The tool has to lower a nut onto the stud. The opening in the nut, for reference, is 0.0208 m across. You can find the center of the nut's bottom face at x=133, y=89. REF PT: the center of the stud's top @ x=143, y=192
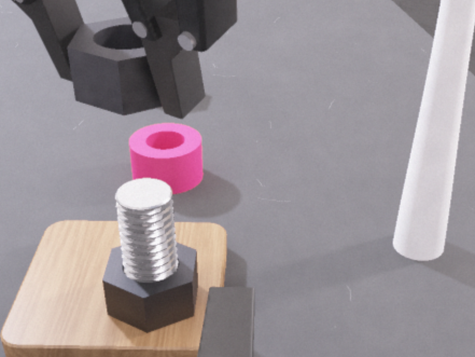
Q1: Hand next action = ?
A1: It's lined up and straight, so push it straight on.
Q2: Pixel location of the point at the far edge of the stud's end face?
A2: x=142, y=178
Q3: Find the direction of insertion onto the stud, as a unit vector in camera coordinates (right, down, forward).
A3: [-0.02, 0.82, 0.57]
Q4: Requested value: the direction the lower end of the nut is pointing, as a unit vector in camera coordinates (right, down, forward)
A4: [-0.01, 0.82, 0.57]
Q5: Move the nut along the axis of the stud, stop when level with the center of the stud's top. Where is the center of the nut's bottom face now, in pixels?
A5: x=143, y=192
